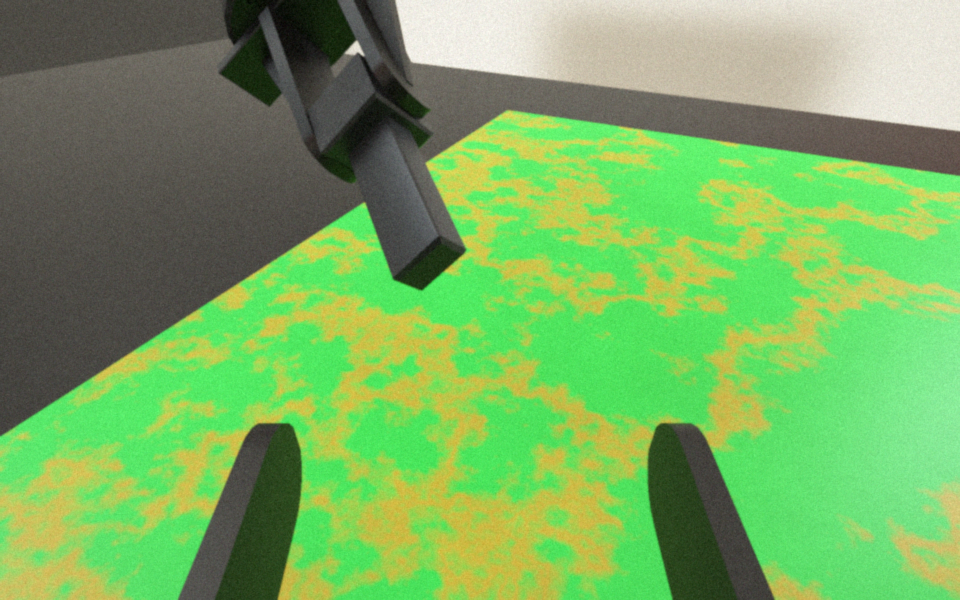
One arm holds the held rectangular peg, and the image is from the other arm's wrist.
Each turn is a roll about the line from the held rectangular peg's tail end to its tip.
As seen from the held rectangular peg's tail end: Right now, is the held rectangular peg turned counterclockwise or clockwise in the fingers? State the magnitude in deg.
clockwise, 4 degrees
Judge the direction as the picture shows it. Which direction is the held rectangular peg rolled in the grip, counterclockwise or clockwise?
counterclockwise
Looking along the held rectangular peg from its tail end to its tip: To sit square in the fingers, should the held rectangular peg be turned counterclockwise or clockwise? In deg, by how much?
counterclockwise, 4 degrees
